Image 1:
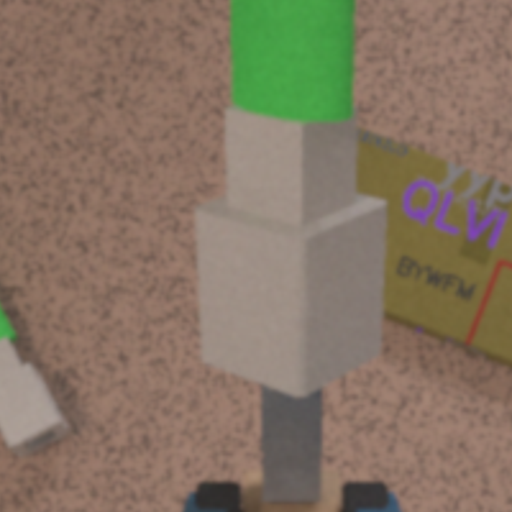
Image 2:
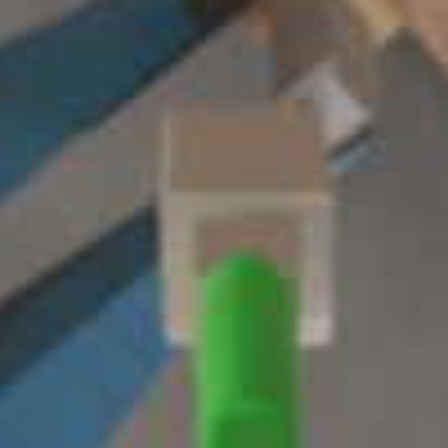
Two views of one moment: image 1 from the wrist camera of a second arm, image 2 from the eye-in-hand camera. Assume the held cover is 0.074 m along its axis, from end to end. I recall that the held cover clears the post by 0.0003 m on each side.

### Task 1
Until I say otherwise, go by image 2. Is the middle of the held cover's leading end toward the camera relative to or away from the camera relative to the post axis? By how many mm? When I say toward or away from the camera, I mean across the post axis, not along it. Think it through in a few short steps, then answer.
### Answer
Image 2: leading end at (246, 181), post at (327, 113)
Image 1: leading end at (291, 358), post at (291, 331)
Let g be the gap along the axis, d the offset away from image 2's camera, and s the offset to the right in image 2
s ≈ -8.0 mm
In image 2 it looks 5.5 mm out along the axis: 0.41 g + 0.91 d + 0.04 s = 5.5
In image 1 it looks -3.0 mm out along the axis: 0.91 g - 0.24 d + 0.32 s = -3.0
Solving: g = 1.1 mm, d = 5.9 mm
Final answer: Away, 5.9 mm

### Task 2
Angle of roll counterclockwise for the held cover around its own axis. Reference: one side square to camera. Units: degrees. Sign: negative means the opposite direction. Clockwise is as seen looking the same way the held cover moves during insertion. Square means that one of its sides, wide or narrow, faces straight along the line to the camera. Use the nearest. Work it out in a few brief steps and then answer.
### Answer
Across its leading end, its midline runs from (167, 181) to (325, 180)
Square to the camera, that would run from (167, 181) to (325, 180)
So it's rolled about 0°
Final answer: 0

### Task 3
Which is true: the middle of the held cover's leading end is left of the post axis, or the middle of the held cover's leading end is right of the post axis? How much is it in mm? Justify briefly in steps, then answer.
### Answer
Leading end at (246, 181), post at (327, 113)
Gap along the axis ≈ 1.1 mm
Pushed straight on, it lands at (246, 175)
Its miss has a component of 84.4 px left
Scale that way ≈ 10.53 px/mm
Offset = 84.4 / 10.53 = 8.0 mm
Final answer: Left, 8.0 mm
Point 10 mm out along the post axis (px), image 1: (291, 251)
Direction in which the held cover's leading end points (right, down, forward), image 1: [0.00, 0.84, 0.55]
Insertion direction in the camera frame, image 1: [0.00, 0.84, 0.55]
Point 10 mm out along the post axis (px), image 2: (331, 160)
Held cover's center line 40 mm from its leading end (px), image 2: (248, 402)
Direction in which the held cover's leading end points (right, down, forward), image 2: [0.00, -0.63, 0.78]
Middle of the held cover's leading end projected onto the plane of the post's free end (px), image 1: (291, 367)

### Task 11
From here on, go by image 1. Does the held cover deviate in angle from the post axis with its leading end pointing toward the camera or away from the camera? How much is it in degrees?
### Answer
0°
